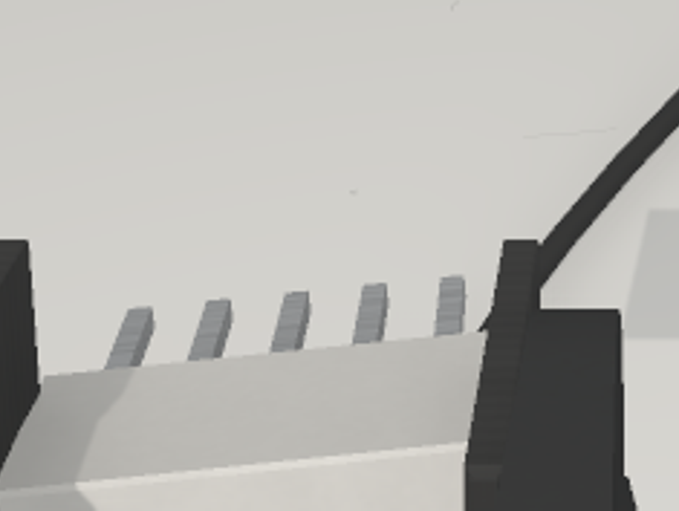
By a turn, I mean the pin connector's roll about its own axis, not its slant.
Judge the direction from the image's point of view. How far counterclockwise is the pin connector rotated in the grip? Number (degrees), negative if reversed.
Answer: +4
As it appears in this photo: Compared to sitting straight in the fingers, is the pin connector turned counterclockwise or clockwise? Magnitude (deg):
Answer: Counterclockwise, 4°
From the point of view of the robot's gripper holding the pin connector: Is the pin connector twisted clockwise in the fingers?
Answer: No
